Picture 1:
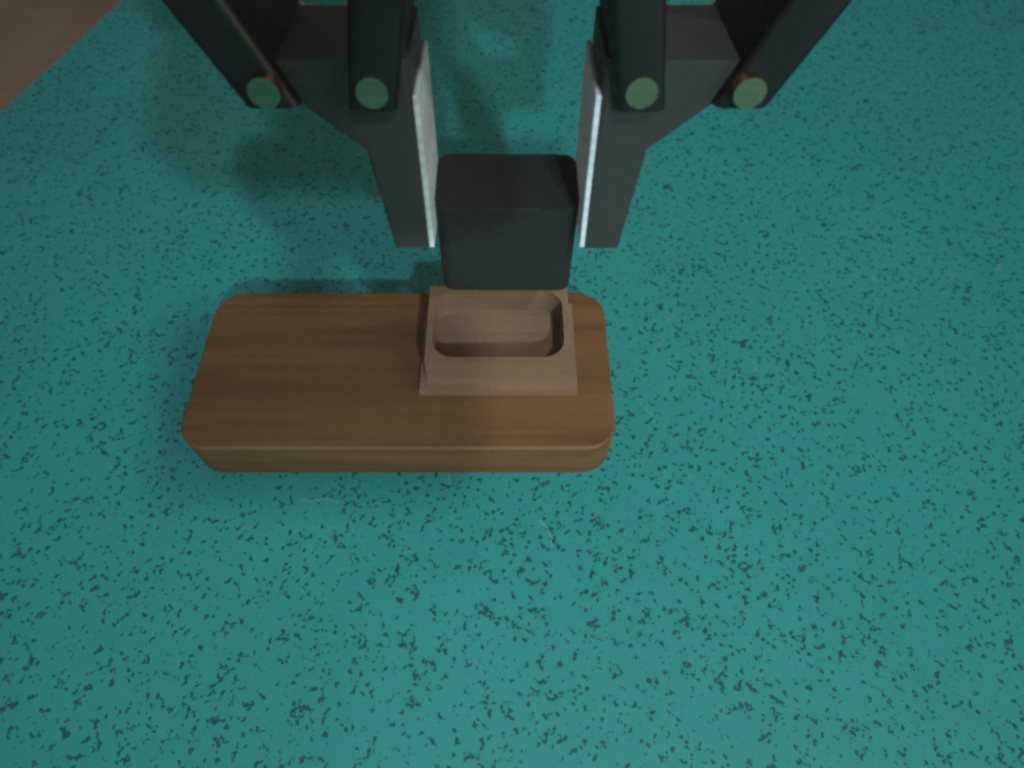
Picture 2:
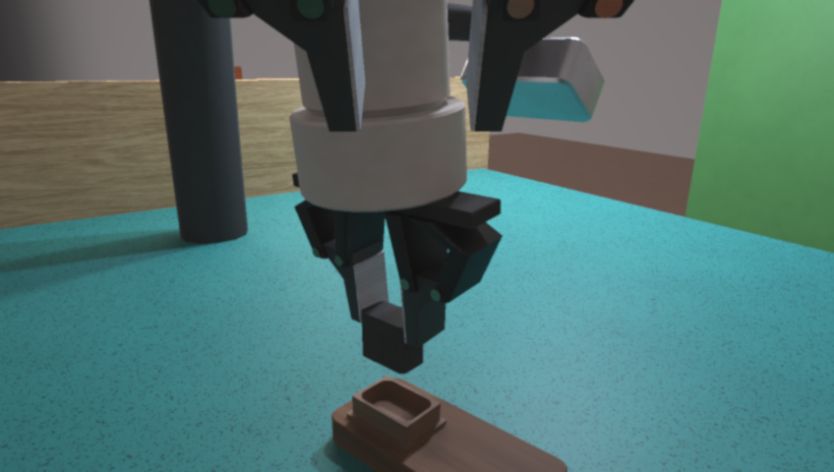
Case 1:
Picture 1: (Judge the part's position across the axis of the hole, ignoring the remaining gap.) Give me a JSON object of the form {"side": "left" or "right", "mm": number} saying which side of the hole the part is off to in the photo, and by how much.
{"side": "right", "mm": 2}
